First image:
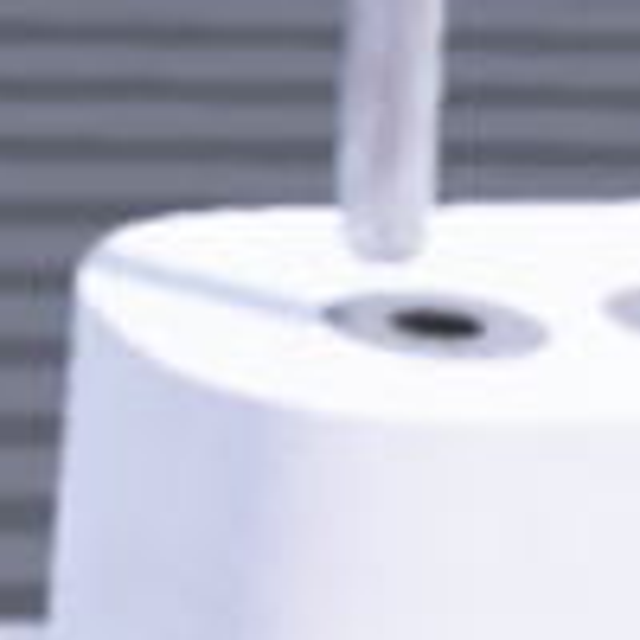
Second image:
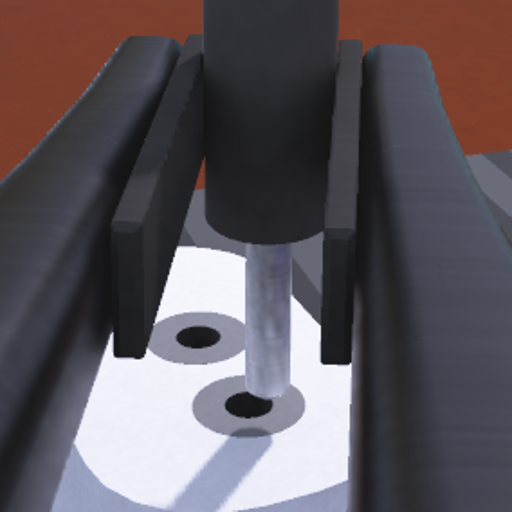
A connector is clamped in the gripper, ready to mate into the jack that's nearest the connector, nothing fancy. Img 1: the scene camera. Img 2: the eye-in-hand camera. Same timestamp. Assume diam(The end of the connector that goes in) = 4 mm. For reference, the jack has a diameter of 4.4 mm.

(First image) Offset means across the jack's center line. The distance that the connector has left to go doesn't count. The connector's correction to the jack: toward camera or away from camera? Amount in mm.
Away from camera, 1.7 mm.
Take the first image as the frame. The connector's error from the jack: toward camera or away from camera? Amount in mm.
Toward camera, 1.7 mm.
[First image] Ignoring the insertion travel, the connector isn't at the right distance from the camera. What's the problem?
It's too close to the camera.
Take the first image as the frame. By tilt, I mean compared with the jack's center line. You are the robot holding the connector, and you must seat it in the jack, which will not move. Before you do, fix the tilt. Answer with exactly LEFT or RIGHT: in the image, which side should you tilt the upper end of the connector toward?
RIGHT
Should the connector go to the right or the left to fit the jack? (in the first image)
It should go to the right.
